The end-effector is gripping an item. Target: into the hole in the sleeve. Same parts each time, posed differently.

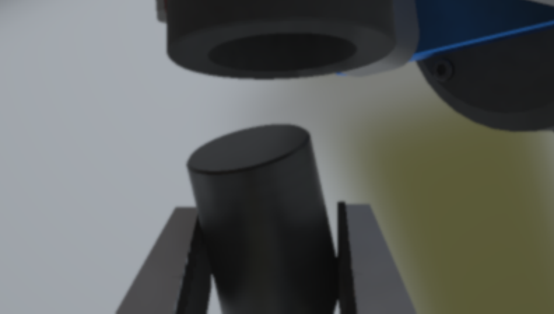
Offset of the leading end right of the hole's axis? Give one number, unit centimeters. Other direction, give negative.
-0.59
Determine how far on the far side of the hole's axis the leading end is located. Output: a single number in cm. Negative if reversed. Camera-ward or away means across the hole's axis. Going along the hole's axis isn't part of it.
+2.39
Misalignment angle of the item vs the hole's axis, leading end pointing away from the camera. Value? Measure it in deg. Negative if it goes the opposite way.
-27
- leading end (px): (248, 146)
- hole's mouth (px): (282, 53)
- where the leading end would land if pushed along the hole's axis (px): (246, 90)

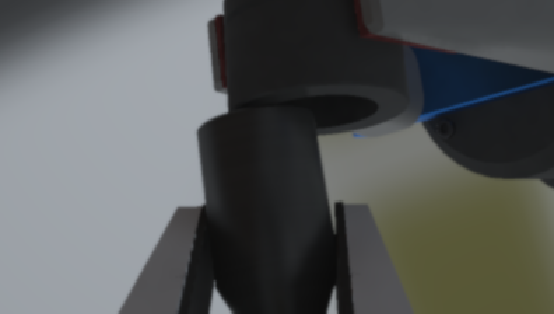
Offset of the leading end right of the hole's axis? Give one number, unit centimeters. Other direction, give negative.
-1.18
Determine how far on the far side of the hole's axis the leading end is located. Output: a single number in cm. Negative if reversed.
-0.13
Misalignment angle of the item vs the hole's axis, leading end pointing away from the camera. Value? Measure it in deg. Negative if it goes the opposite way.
-1
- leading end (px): (255, 121)
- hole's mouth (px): (319, 112)
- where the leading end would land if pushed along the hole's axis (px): (254, 116)

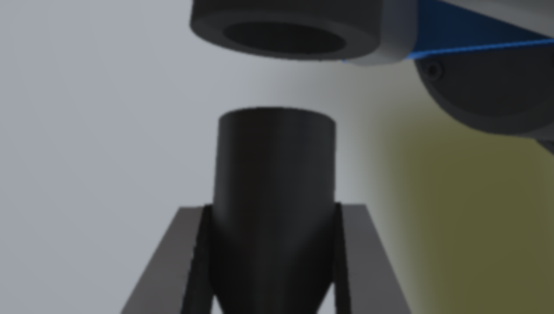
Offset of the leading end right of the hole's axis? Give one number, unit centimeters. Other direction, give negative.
+0.03
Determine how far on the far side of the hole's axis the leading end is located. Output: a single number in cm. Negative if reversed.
+0.95
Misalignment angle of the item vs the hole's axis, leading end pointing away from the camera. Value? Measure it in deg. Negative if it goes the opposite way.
+4
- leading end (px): (277, 120)
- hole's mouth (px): (284, 38)
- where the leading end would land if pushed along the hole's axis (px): (284, 51)
